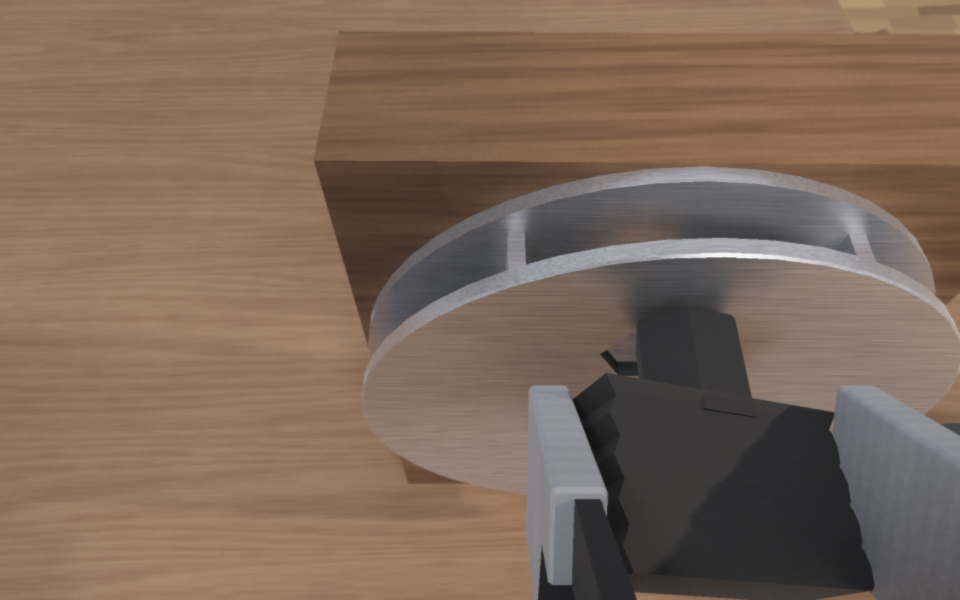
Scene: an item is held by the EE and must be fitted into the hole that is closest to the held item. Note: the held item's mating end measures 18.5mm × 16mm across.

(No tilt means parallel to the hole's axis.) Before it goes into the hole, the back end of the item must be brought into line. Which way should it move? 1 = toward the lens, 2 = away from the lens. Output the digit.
1
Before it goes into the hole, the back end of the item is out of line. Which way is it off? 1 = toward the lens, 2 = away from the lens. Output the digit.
2
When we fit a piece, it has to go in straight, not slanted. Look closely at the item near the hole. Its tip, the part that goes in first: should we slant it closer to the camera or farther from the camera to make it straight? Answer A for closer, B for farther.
B
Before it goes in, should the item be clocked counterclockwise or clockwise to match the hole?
counterclockwise
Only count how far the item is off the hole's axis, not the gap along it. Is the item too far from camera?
No
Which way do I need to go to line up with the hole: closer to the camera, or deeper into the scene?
Deeper into the scene.
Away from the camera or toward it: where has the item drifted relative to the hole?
Toward it
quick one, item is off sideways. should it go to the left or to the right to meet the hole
to the left
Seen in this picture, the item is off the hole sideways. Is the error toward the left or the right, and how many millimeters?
Toward the right, 5.5 mm
